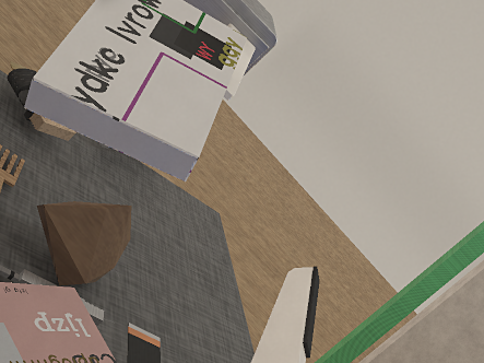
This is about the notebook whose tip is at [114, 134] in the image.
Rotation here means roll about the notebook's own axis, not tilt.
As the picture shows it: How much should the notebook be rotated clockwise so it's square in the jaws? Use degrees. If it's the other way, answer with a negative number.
+18
